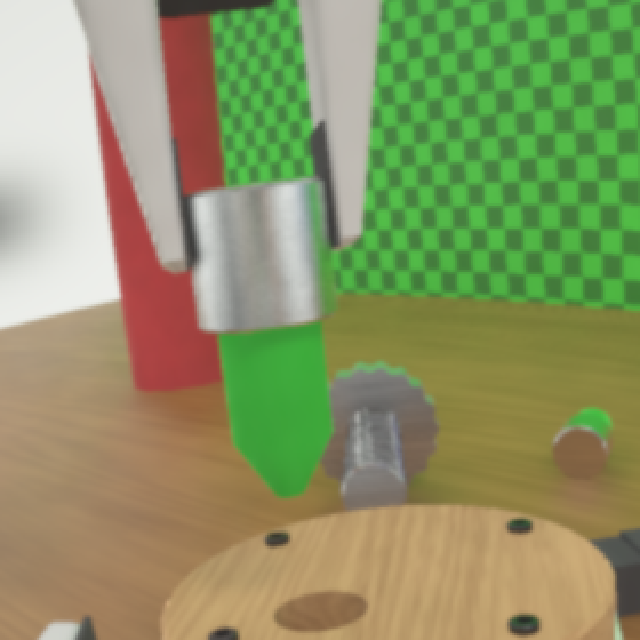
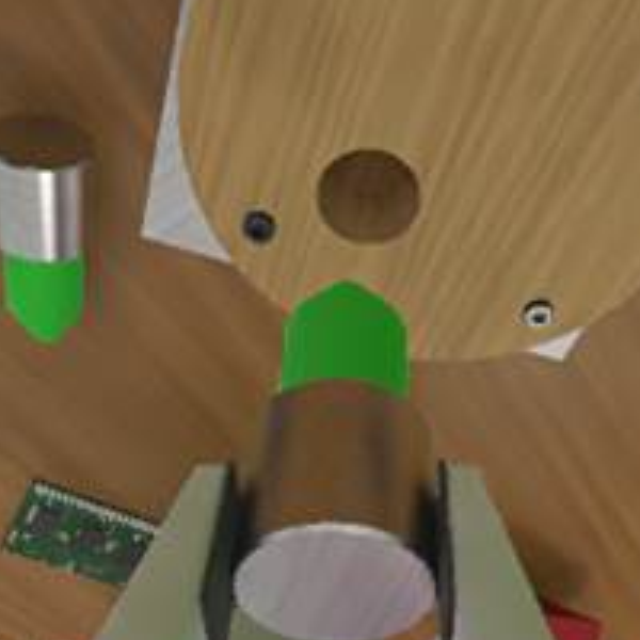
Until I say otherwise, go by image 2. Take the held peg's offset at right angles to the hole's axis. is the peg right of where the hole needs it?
no
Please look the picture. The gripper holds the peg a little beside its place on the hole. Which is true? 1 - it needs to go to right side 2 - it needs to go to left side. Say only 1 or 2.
1
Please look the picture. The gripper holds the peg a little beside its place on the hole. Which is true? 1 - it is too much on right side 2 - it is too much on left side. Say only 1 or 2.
2
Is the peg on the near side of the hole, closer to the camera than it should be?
No
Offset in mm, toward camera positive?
-2 mm
